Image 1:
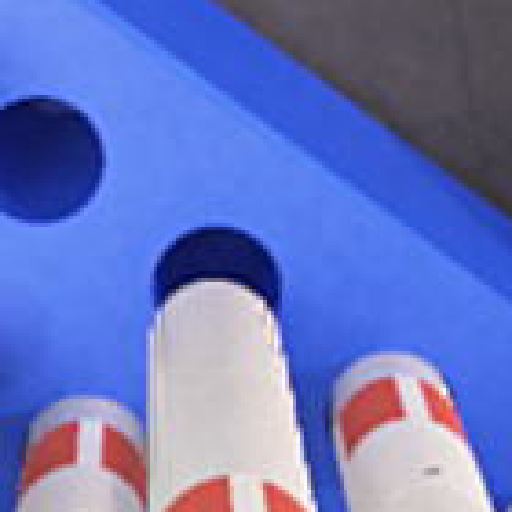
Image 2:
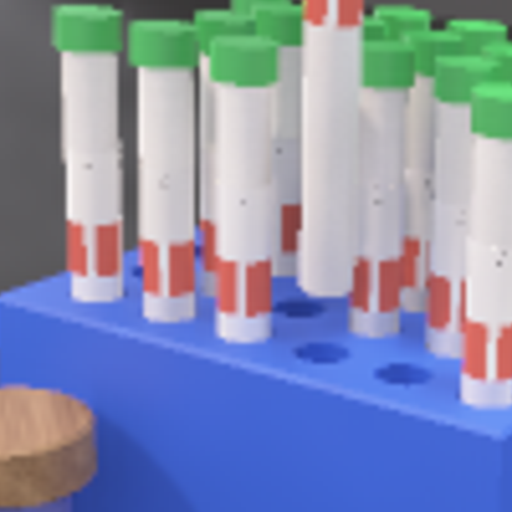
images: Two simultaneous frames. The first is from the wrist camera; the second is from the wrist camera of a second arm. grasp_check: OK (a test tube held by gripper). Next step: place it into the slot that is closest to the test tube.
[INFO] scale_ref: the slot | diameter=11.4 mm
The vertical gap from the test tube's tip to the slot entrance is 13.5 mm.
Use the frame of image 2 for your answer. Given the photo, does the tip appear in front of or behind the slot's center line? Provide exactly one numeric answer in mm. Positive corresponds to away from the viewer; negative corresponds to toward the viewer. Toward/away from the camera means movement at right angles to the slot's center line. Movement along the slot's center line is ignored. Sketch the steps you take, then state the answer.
Image 2: tip at [326, 288], slot at [322, 352]
Image 1: tip at [213, 342], slot at [216, 288]
Let g be the gap along the axis, d the offset away from image 2's camera, and s the offset to the right in image 2
s ≈ 0.5 mm
In image 2 it looks 12.8 mm out along the axis: 0.93 g + 0.36 d = 12.8
In image 1 it looks 4.2 mm out along the axis: 0.27 g + 0.95 d - 0.14 s = 4.2
Solving: g = 13.5 mm, d = 0.7 mm
Answer: +0.7
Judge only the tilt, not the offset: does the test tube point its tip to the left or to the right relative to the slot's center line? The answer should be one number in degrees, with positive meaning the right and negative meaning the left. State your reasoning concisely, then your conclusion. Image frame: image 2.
Tip at [326, 288]
50 mm back along its center line: [333, 36]
If it were straight, that would be at [332, 34]
The difference has a component of 0.8 px to the right
At about 5.5 px/mm, that's 0.8 / 5.5 = 0.1 mm
Its tail end leans asin(0.1 / 50) = 0° that way
Answer: 0
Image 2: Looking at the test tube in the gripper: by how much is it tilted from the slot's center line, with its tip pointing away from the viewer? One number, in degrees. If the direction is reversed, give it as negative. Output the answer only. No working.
+3
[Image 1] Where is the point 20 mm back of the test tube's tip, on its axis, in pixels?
[220, 410]
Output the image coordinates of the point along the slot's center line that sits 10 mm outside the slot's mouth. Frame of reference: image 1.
[219, 321]
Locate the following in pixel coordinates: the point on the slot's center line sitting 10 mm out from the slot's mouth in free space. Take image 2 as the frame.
[323, 306]
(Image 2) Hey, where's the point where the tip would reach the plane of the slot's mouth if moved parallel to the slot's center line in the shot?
[325, 351]
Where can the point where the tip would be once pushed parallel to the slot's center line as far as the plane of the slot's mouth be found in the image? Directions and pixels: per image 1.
[209, 296]
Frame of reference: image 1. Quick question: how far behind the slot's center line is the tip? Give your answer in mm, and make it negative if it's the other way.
+0.6
